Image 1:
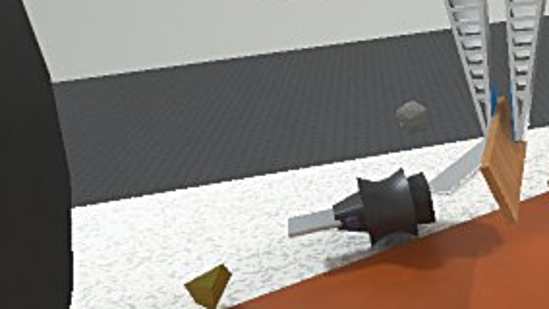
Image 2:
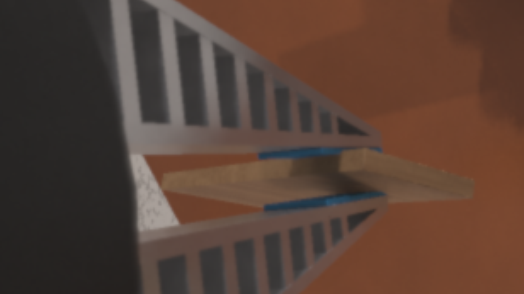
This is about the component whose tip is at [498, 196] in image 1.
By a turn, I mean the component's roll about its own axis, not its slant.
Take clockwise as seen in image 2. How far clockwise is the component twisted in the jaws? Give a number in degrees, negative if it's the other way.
17
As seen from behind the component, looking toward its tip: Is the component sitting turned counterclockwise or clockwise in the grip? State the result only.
clockwise
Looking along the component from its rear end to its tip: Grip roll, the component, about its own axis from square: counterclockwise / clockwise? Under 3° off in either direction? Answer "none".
clockwise
